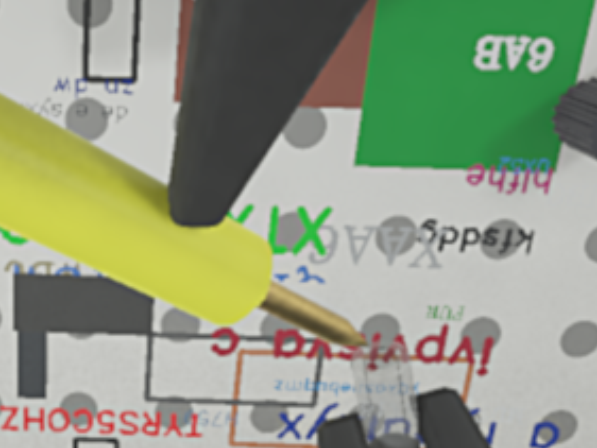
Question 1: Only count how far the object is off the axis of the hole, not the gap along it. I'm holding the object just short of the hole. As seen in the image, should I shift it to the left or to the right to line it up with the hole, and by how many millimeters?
To the right, 1.3 mm
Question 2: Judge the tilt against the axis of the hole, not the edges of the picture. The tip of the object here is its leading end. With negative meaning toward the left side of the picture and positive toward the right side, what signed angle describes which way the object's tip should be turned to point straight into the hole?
-33°
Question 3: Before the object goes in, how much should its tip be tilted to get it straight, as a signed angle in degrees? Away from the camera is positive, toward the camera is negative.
-20°
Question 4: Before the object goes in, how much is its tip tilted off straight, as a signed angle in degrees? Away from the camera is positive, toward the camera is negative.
+20°
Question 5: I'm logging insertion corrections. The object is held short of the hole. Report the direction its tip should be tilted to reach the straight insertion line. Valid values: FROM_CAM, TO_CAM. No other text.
TO_CAM
